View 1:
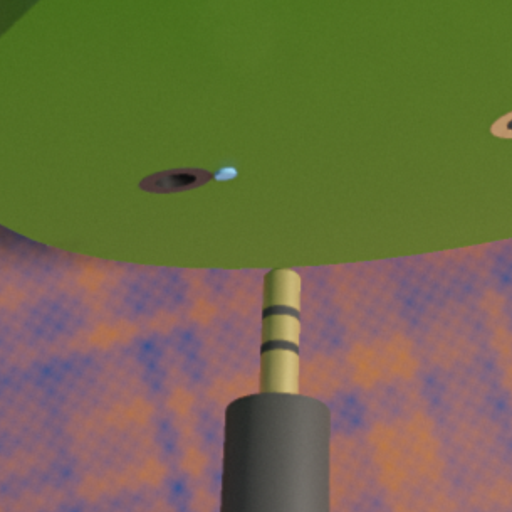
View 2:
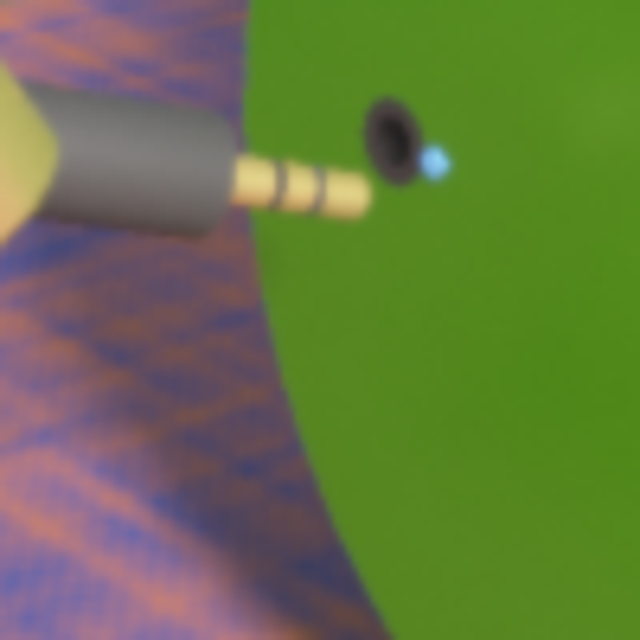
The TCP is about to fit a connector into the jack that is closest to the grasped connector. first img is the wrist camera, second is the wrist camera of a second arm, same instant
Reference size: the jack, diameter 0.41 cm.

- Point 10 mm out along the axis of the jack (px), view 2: (296, 167)
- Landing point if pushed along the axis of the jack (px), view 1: (262, 162)
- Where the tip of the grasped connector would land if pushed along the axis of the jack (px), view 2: (469, 168)
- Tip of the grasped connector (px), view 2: (359, 198)
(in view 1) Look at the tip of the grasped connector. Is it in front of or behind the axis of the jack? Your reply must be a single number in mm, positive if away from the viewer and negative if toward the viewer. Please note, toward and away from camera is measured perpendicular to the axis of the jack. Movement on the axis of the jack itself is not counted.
-1
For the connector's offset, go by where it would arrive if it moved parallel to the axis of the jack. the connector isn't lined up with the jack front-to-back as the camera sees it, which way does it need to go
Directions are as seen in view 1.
back, away from the camera
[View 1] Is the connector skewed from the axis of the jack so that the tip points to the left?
No
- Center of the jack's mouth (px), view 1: (175, 180)
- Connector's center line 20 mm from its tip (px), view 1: (276, 477)
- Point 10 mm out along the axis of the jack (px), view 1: (191, 279)
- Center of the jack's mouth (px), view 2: (393, 142)
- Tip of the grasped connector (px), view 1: (281, 273)
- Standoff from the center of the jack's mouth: 11 mm
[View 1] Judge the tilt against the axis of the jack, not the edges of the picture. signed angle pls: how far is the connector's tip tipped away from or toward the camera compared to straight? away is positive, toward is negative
+16°
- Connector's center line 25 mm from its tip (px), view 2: (67, 155)
